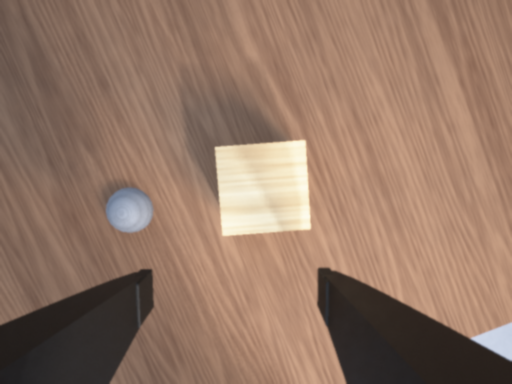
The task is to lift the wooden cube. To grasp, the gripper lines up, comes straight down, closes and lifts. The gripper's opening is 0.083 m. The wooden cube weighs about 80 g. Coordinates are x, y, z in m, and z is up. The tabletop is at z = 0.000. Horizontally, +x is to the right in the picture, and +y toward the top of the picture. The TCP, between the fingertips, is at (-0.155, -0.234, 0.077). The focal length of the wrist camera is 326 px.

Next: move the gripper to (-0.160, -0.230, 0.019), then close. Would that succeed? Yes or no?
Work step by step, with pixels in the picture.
Open fingertips: (172, 248) and (293, 247)
Their height above the table: 0.019 m
Way in: clear.
Between the pads: nothing. They close 0.008 m to the side of it.
Answer: No

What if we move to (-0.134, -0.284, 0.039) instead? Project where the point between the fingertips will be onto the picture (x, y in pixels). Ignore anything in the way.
(273, 340)

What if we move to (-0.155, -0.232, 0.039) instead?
(239, 260)

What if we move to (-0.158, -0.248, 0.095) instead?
(226, 332)

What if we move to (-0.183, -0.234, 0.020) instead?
(199, 254)
